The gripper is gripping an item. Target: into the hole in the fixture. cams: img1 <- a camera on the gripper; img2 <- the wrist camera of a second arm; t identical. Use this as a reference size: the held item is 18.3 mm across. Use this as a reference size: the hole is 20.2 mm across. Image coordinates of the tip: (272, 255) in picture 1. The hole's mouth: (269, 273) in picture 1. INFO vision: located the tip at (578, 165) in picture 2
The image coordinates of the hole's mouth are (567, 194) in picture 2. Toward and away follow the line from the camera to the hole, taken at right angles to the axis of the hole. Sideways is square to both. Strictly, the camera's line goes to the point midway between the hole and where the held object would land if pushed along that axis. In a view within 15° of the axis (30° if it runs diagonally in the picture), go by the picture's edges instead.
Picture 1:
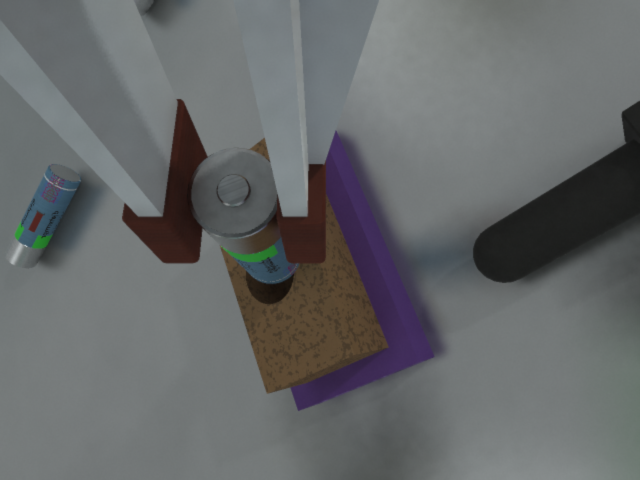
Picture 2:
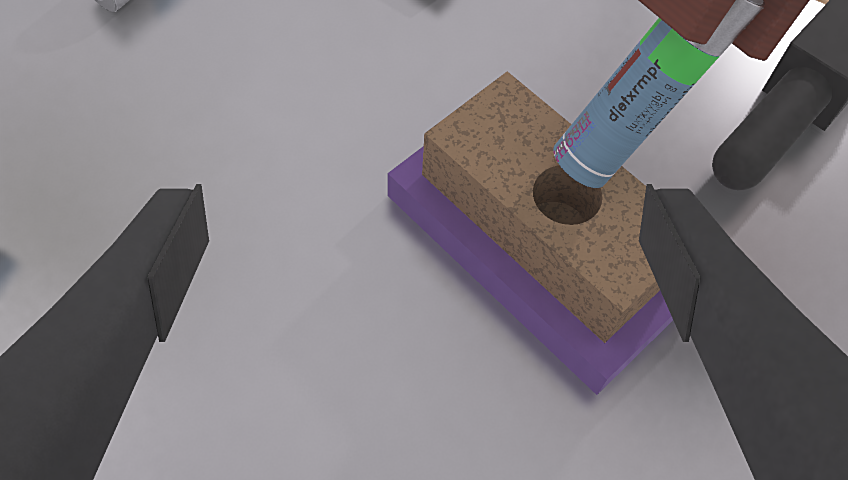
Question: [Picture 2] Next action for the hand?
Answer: Tilt the item's tail end 19.4° left and 26.7° closer to the camera, pivoting on its tip. Move the item 0.007 m closer to the camera. Then push it straight in.
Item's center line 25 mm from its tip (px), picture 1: (261, 237)
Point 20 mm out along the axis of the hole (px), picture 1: (226, 271)
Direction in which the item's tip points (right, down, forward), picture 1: [0.02, 0.22, 0.98]
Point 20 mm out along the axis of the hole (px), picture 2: (580, 155)
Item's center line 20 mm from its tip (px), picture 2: (621, 115)
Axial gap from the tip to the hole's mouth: 0.005 m
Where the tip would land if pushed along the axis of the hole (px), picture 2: (575, 174)
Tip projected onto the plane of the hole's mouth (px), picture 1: (281, 256)
